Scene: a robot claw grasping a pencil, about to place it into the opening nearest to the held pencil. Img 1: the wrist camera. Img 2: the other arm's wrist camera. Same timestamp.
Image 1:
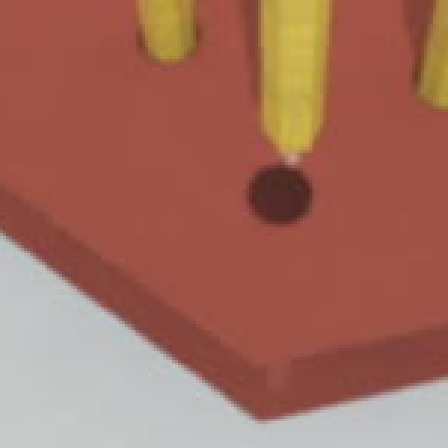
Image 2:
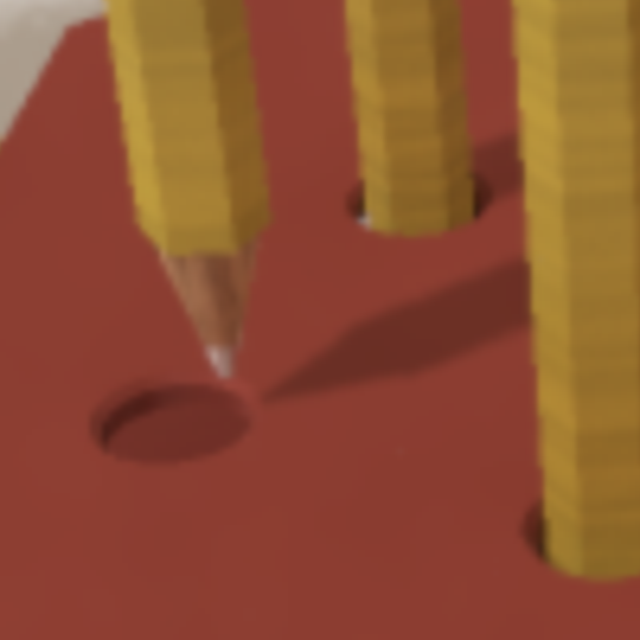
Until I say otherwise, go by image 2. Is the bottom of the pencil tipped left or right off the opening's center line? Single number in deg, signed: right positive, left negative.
0

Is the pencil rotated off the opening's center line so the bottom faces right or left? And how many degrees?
0 deg

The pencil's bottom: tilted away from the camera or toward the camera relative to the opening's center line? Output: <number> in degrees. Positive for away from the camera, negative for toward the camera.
0

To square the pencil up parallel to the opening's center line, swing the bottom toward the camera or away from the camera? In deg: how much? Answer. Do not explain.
0 deg

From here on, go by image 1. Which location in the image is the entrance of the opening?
(279, 190)

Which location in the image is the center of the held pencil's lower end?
(291, 161)

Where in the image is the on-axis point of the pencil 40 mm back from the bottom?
(294, 45)

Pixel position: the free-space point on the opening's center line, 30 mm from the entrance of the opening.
(280, 111)

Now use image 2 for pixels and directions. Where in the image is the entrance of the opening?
(176, 415)

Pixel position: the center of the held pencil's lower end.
(226, 375)

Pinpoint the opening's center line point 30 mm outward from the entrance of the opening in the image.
(123, 70)

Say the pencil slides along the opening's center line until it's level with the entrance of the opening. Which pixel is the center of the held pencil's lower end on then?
(232, 413)

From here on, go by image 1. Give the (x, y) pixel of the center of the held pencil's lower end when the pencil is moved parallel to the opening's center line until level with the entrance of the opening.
(291, 169)

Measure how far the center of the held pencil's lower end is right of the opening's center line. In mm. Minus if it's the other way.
1.9

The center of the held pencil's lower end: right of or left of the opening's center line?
right

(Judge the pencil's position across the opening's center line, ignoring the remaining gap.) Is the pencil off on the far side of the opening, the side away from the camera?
Yes

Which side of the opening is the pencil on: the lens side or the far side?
the far side
